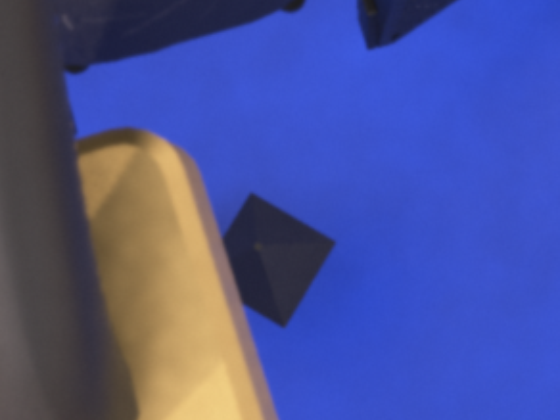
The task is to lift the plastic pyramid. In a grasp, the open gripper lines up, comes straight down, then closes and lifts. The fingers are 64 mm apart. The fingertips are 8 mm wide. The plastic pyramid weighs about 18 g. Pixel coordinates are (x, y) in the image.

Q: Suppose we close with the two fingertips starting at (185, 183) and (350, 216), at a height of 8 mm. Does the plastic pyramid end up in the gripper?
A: No.
